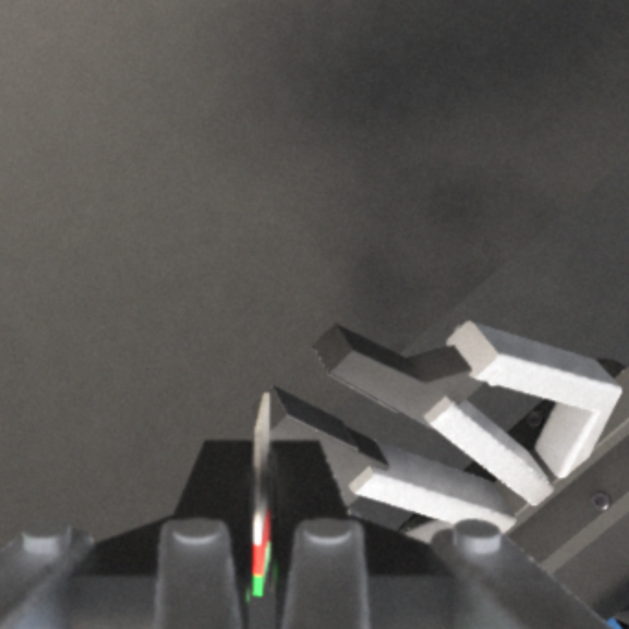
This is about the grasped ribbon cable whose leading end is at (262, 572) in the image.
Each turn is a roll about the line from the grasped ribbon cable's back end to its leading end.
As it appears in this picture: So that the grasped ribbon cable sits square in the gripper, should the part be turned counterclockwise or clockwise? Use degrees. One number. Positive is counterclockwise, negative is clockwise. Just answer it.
8.3
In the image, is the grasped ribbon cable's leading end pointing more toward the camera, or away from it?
Away
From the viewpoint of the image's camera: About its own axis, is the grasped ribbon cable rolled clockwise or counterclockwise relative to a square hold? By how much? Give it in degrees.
Clockwise, 8.3°
